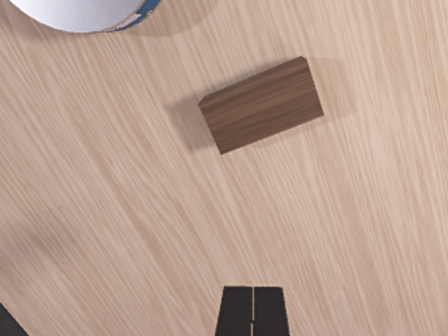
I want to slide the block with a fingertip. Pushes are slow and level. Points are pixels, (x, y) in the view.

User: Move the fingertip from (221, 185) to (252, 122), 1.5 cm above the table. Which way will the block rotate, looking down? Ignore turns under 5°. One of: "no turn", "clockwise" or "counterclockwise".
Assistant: clockwise
